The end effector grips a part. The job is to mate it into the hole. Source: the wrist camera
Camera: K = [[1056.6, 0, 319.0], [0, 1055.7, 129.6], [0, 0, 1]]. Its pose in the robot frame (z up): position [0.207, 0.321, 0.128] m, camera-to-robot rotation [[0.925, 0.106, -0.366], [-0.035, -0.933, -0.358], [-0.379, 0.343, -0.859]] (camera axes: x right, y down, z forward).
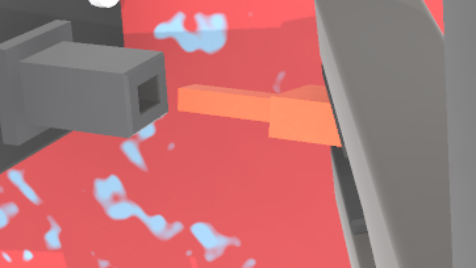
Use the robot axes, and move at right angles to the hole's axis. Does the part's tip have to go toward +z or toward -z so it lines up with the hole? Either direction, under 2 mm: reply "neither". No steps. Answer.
+z
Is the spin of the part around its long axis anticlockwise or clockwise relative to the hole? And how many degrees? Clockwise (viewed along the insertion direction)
Clockwise, 11°
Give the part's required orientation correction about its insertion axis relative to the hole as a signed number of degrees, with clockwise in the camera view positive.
-11°
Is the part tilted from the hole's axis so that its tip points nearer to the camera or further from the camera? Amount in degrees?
0°
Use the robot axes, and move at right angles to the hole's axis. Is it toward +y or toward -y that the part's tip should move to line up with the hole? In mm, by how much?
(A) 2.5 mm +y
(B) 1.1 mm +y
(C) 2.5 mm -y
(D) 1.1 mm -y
B
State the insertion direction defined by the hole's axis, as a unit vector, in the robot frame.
[-1.00, 0.01, 0.00]
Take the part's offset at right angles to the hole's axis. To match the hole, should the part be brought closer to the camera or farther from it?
Closer
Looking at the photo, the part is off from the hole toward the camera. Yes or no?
No
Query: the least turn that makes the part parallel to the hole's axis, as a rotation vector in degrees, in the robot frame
[0, 0, 0]
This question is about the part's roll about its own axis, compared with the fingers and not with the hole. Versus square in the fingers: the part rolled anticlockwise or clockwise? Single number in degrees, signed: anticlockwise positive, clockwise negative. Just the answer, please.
-22
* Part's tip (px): x=185, y=97
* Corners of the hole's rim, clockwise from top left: x=138, y=87, x=157, y=75, x=159, y=101, x=140, y=113
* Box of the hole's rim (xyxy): [138, 75, 159, 113]
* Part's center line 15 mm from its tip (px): x=303, y=111
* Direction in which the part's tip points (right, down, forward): [-0.93, -0.12, 0.36]
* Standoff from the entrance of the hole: 2.9 mm
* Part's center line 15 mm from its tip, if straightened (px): x=303, y=111
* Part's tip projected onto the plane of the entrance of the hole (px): x=163, y=94
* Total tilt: 0°
